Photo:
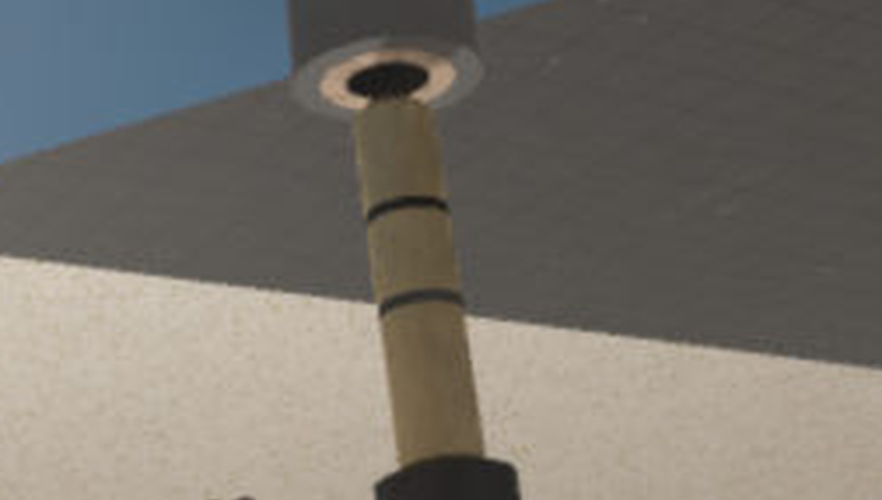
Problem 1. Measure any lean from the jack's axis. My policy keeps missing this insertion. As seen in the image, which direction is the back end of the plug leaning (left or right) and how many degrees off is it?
Right, 2 degrees

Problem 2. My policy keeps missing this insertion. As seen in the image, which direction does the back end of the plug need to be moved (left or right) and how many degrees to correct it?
Left, 2 degrees
